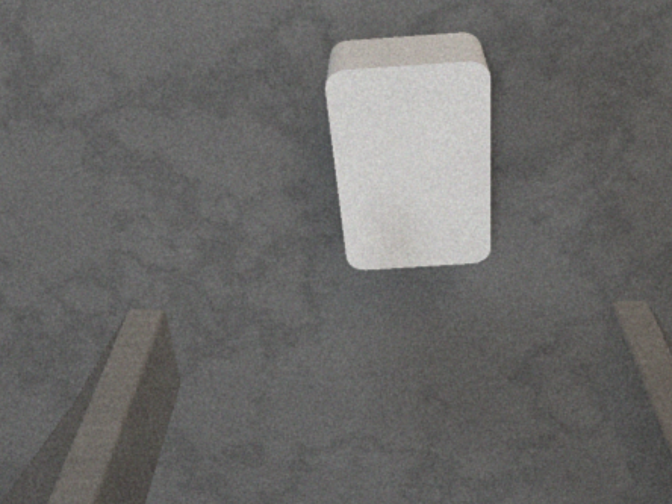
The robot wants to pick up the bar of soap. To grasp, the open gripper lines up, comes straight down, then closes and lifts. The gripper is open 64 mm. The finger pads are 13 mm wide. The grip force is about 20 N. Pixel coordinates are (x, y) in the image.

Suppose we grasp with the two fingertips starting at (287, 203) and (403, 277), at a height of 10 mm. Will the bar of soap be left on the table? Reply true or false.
true
